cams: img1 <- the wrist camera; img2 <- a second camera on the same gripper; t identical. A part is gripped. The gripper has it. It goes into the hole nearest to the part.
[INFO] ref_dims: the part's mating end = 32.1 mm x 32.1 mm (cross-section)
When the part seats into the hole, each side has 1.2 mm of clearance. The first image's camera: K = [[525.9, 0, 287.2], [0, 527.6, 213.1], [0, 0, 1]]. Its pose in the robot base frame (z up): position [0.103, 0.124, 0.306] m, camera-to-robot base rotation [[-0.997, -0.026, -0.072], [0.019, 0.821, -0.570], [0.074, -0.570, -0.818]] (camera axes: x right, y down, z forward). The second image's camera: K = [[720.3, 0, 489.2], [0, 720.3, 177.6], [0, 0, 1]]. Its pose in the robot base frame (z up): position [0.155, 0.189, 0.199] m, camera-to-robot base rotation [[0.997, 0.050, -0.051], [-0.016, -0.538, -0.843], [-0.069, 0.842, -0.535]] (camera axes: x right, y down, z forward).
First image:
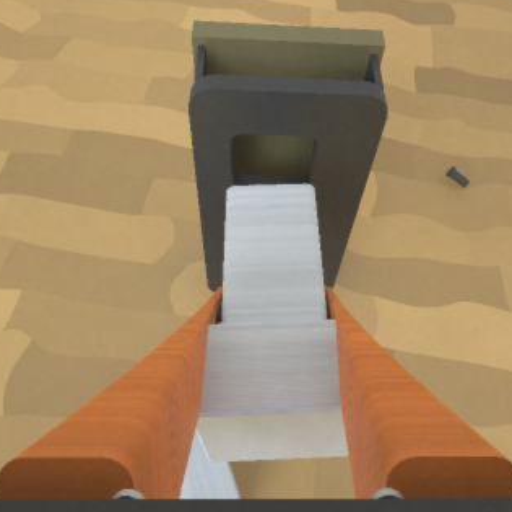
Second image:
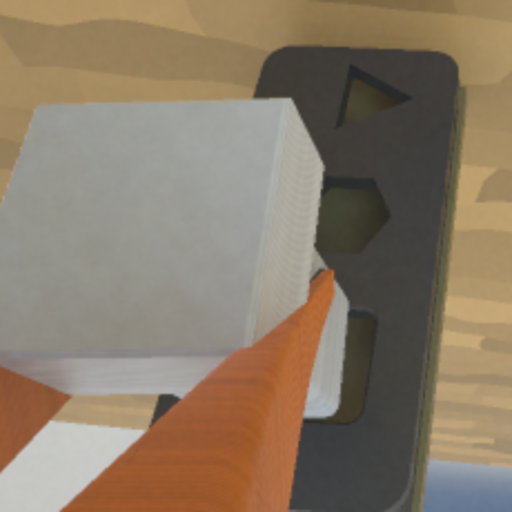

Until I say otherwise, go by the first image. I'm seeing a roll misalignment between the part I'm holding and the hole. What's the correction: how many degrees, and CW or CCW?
4.0° CW

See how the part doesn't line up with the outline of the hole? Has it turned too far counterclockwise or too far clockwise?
counterclockwise

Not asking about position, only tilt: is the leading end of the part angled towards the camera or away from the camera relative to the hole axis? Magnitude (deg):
away, 4.0°

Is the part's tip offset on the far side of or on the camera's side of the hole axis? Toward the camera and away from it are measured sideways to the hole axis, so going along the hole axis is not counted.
camera's side
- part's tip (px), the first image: [271, 211]
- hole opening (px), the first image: [272, 164]
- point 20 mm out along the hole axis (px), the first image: [272, 202]
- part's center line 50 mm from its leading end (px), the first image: [274, 330]
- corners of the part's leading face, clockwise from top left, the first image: [228, 186], [312, 183], [309, 233], [235, 235]
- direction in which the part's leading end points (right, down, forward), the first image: [-0.04, -0.78, 0.63]
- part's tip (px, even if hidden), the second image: [283, 354]
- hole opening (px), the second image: [312, 360]
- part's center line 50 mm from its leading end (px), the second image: [210, 288]
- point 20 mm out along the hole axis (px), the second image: [296, 337]
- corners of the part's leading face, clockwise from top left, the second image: [235, 299], [346, 297], [335, 413], [215, 414]
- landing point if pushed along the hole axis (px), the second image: [309, 388]
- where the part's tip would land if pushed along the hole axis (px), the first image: [271, 151]
